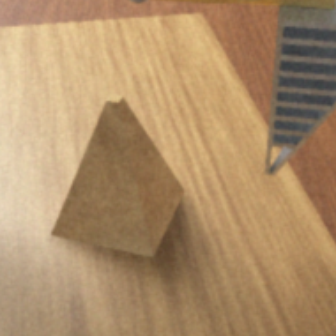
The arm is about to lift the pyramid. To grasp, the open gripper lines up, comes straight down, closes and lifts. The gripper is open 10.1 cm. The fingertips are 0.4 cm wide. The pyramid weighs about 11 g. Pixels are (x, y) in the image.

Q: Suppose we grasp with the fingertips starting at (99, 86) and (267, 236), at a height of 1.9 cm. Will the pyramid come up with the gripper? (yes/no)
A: no
